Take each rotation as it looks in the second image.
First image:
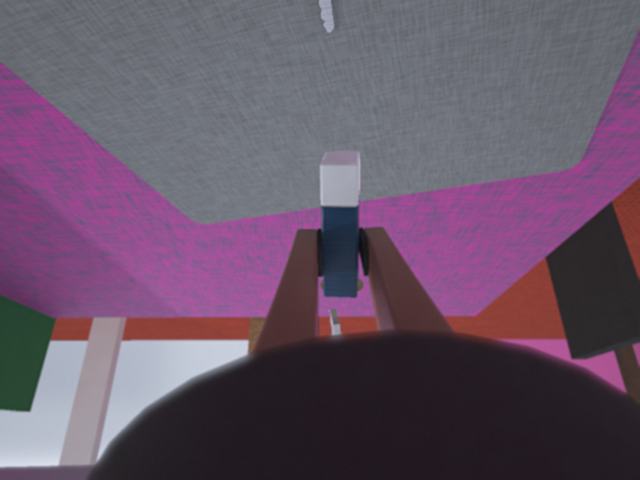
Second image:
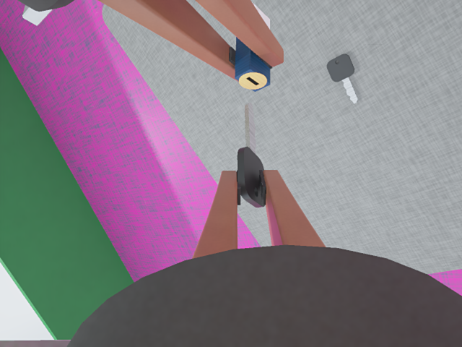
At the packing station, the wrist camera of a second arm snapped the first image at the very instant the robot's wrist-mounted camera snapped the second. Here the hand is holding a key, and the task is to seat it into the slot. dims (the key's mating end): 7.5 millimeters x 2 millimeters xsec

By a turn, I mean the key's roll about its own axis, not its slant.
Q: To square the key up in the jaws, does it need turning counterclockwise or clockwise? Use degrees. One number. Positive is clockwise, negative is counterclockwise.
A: 26

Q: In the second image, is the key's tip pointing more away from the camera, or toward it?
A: away

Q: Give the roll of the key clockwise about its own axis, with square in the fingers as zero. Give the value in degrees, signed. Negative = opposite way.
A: -26
